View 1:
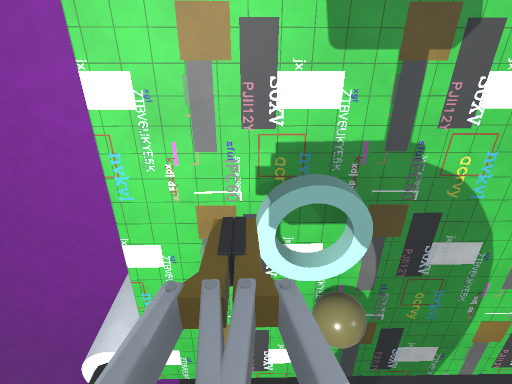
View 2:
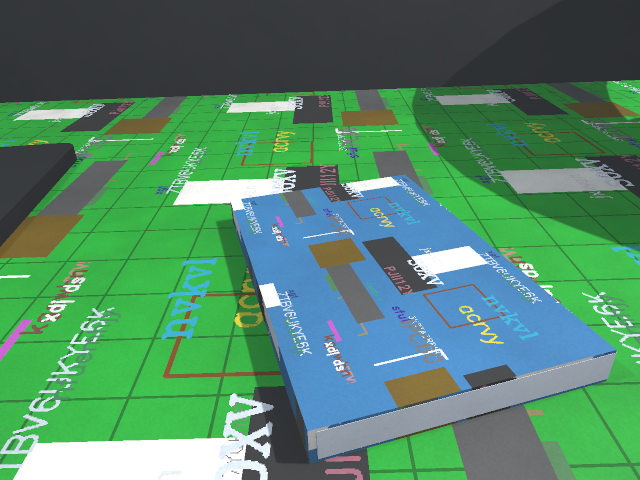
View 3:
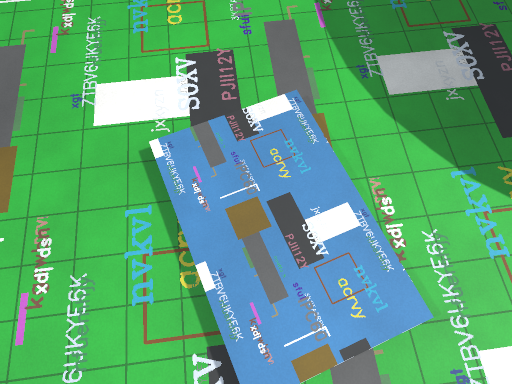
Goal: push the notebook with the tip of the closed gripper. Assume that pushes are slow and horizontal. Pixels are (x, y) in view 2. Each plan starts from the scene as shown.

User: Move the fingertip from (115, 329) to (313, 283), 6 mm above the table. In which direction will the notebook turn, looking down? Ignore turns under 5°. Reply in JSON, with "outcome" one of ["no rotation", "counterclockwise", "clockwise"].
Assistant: {"outcome": "no rotation"}

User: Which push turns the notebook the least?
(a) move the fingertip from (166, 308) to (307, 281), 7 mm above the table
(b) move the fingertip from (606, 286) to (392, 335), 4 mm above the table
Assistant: (a)

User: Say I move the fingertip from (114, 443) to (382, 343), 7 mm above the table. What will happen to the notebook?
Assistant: It slides, and turns counterclockwise by about 20° (seen from above).

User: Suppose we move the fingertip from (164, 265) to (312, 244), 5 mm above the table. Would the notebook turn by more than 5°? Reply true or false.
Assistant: true

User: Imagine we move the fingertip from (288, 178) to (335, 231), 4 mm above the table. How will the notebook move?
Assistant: It slides along with almost no turn.
